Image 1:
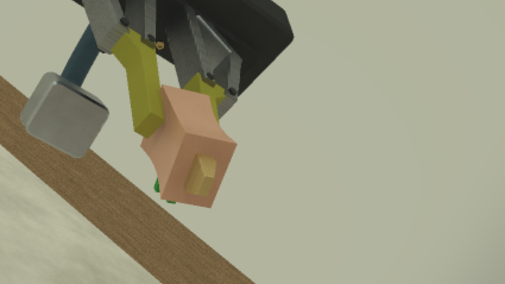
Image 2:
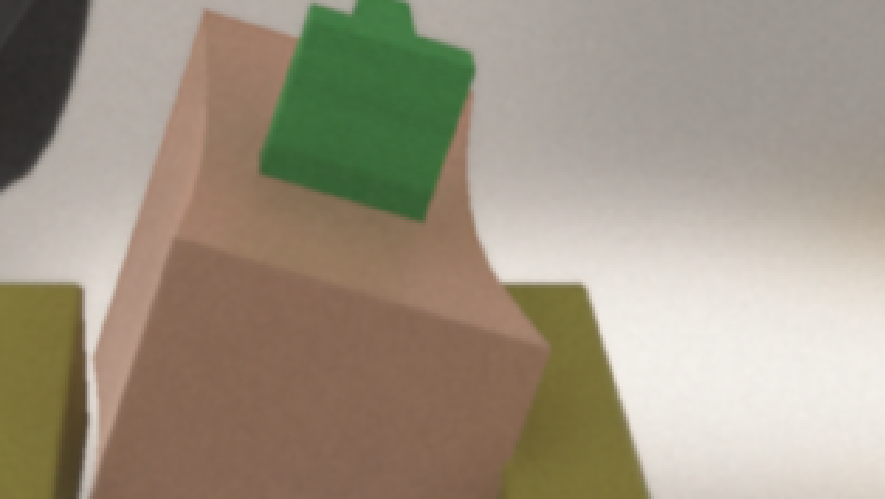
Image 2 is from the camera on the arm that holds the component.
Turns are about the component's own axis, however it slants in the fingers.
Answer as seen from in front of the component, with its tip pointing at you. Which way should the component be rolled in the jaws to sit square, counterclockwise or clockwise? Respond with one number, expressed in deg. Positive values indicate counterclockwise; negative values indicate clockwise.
-18
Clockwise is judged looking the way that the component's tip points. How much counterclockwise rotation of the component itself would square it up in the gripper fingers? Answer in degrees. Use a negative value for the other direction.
18
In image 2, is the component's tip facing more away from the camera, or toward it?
Away
